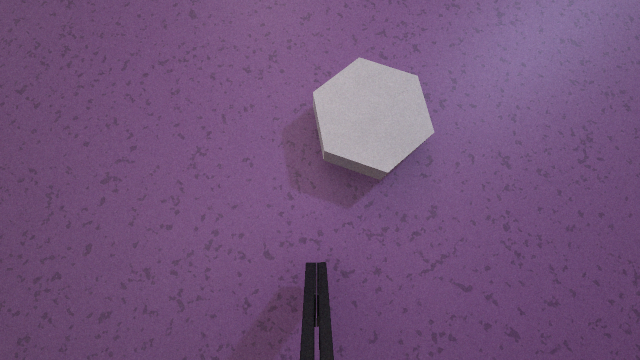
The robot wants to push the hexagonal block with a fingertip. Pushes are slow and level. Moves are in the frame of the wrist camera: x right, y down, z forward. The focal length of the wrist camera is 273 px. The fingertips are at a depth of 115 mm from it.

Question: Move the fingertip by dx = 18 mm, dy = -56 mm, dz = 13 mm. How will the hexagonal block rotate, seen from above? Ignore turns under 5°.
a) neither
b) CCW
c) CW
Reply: a

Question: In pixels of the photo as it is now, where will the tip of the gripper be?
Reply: (355, 148)

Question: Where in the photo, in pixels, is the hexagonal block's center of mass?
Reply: (369, 118)
